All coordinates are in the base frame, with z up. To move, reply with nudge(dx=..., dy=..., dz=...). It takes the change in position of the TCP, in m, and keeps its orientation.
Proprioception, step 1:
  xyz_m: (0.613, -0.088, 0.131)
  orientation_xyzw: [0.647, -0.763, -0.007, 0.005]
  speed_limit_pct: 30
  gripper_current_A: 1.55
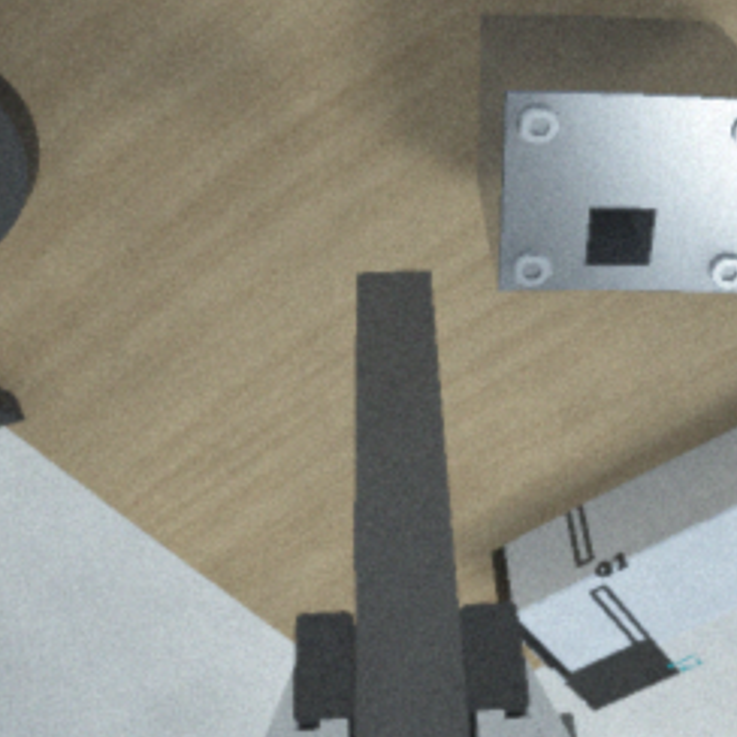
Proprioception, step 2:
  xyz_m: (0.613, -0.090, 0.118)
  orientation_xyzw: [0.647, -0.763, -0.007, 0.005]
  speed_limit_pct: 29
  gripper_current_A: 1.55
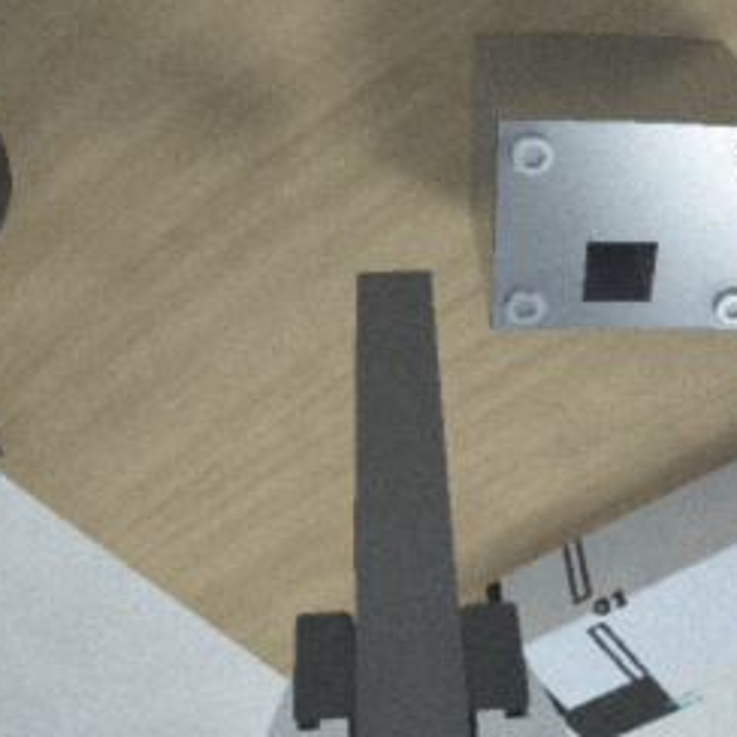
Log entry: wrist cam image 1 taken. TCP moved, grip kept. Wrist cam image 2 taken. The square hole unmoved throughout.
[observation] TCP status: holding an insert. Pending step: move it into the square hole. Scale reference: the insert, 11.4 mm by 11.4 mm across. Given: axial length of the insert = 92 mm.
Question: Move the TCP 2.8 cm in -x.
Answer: nudge(dx=-0.028, dy=0.000, dz=0.000)

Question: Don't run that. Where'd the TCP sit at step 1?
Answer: (0.613, -0.088, 0.131)
